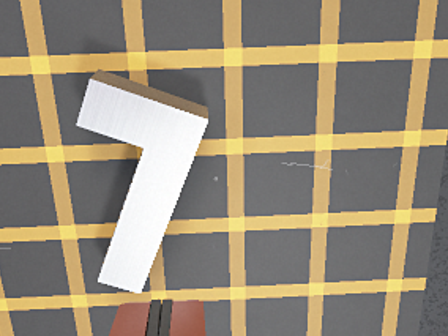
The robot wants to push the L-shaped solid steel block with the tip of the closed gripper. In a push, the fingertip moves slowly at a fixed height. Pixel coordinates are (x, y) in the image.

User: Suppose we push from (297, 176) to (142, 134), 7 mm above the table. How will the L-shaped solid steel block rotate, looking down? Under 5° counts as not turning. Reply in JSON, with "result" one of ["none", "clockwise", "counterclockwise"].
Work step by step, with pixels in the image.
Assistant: In the image, it goes mostly left.
The center of mass is at (144, 176).
The push's line passes above the center of mass.
Pushing left, above the center of mass, turns it counterclockwise.
Answer: {"result": "counterclockwise"}
